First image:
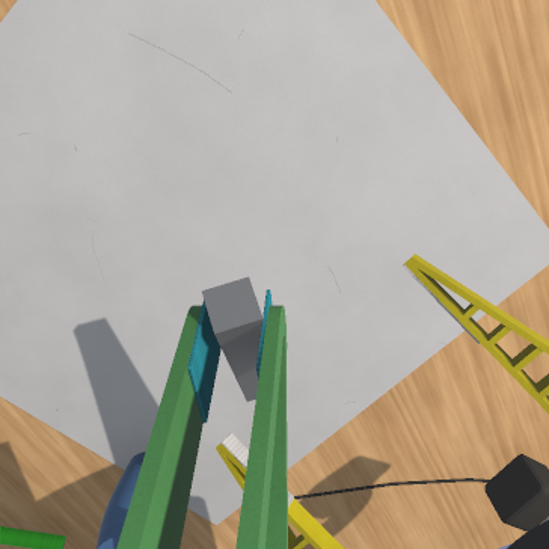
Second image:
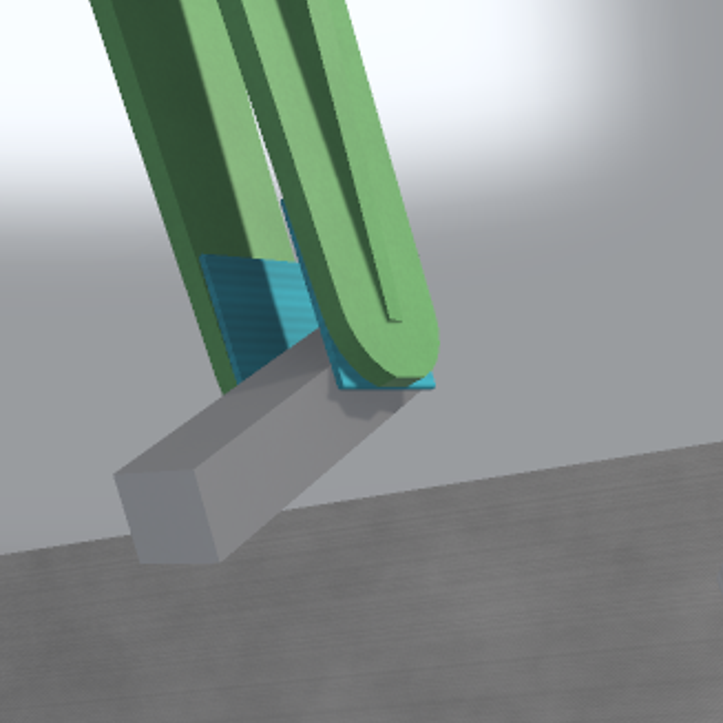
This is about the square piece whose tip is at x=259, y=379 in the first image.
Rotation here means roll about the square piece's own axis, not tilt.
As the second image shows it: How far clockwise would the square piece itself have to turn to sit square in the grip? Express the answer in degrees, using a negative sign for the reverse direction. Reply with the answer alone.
-19.7
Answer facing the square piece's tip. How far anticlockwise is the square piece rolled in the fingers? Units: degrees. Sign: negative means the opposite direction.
-19.7
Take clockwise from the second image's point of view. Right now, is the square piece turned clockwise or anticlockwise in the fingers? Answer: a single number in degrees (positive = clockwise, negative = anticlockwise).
19.7
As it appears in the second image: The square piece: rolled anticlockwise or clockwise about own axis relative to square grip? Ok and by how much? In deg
clockwise, 19.7 degrees
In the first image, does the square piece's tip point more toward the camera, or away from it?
away
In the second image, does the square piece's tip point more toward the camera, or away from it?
toward
